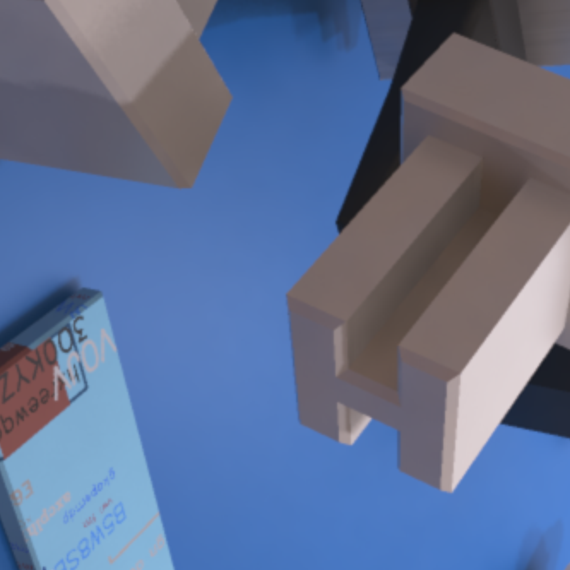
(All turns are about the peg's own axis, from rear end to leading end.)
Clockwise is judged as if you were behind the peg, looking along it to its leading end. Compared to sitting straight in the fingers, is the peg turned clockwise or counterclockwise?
counterclockwise
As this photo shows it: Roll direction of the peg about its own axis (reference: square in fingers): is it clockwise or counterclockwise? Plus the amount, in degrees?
clockwise, 19 degrees
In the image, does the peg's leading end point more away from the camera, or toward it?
toward
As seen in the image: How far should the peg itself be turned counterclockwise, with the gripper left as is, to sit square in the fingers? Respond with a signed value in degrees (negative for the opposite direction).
19
